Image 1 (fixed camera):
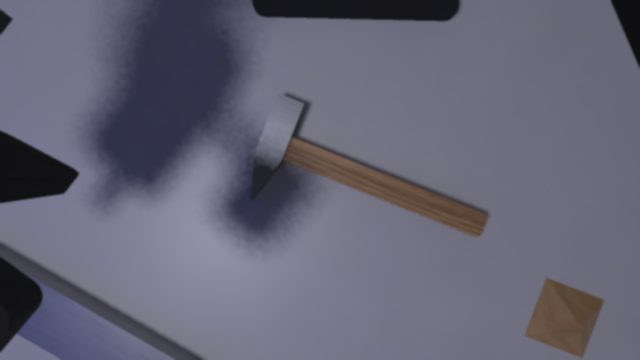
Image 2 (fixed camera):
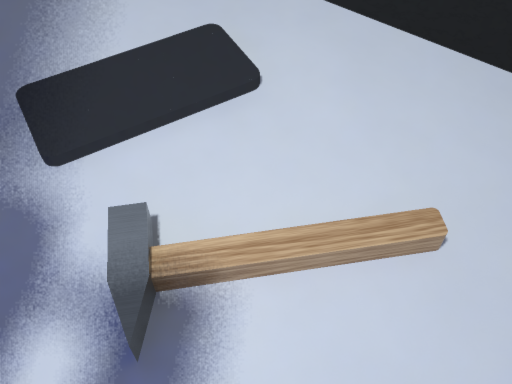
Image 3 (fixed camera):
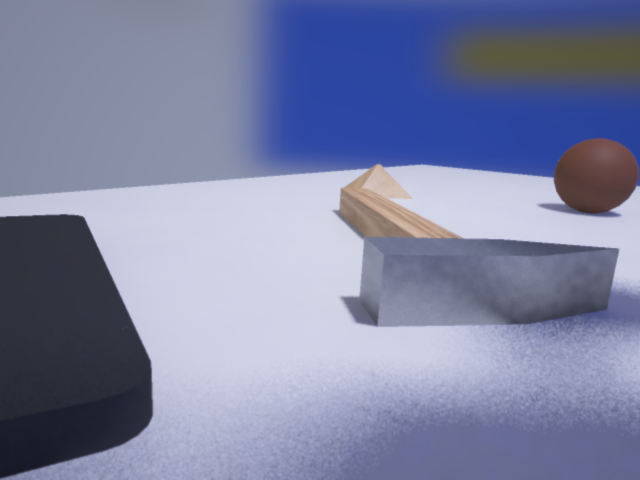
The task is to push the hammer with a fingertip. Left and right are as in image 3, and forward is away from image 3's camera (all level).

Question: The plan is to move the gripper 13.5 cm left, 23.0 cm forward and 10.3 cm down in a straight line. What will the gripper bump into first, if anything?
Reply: Nothing
